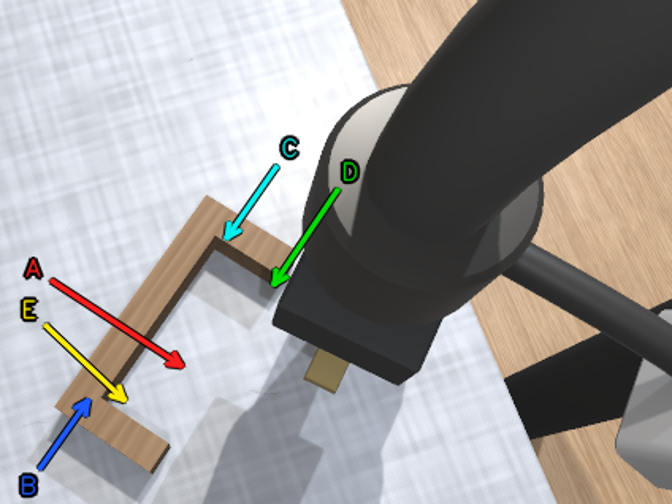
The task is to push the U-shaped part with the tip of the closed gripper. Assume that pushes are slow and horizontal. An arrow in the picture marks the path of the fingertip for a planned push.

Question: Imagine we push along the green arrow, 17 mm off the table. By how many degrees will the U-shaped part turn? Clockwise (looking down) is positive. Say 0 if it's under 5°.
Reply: 10
